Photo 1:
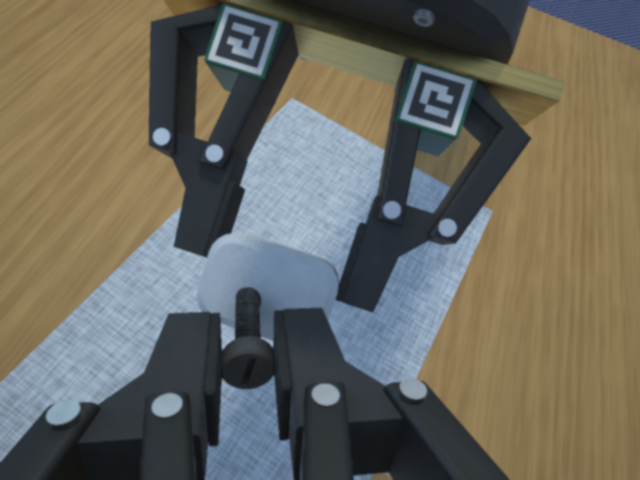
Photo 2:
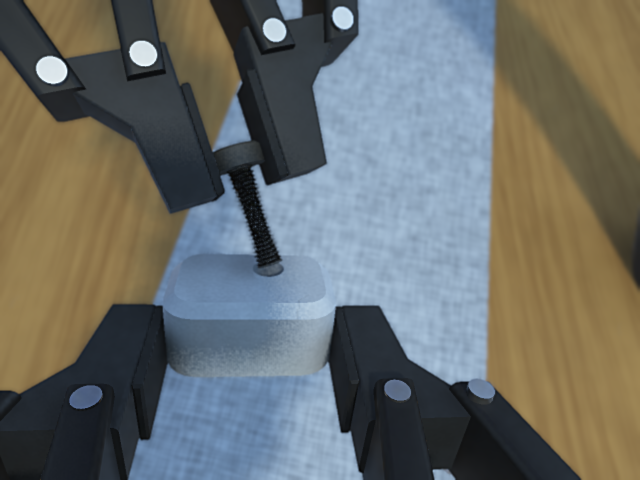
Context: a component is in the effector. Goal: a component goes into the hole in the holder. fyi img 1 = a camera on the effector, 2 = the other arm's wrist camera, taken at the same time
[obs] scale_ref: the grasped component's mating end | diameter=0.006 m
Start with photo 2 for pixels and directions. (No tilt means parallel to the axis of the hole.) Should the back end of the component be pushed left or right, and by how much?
Right, 20°
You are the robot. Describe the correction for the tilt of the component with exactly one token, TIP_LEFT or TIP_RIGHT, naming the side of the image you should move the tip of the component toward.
TIP_LEFT
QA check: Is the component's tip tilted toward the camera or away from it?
The tip is tilted 25° toward the camera.
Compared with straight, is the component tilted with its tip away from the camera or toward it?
It's tilted with its tip toward the camera.
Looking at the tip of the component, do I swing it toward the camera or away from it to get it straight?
Away
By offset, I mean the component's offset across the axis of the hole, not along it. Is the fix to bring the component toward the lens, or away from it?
Away from the lens, 1.3 mm.
